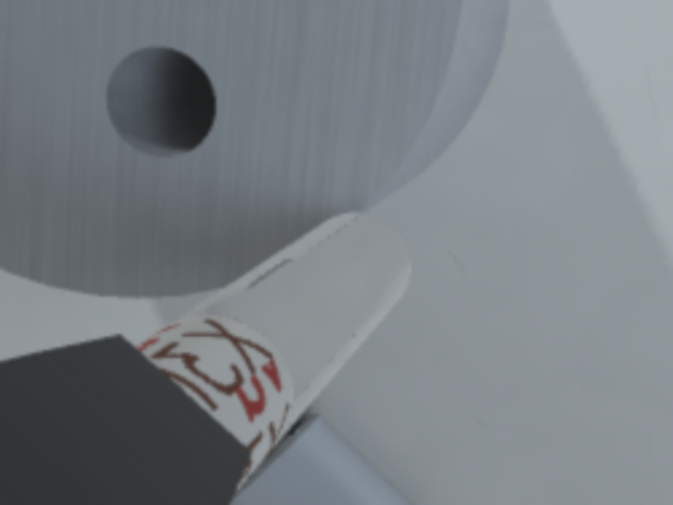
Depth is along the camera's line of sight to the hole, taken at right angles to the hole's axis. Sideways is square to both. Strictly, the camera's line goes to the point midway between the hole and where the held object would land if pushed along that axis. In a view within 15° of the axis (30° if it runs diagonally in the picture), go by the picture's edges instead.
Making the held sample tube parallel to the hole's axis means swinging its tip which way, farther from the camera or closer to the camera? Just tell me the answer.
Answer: Farther
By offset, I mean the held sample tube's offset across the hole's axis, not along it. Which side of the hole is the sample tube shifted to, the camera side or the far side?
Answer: The camera side, 20.0 mm.
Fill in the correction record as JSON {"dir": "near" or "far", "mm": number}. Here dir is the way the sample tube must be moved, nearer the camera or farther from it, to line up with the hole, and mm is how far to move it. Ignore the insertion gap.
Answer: {"dir": "far", "mm": 20.0}
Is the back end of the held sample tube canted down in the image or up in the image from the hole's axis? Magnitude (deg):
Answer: 1° down
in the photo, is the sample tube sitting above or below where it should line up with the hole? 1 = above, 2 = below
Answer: 2
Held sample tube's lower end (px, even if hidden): (359, 263)
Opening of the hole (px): (161, 102)
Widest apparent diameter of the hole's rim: 115 px
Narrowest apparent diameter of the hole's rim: 106 px
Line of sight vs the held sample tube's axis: 22°
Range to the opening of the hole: 18.2 cm
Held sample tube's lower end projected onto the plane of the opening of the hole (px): (361, 261)
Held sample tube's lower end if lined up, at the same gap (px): (157, 103)
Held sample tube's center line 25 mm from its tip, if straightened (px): (314, 302)
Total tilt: 2°
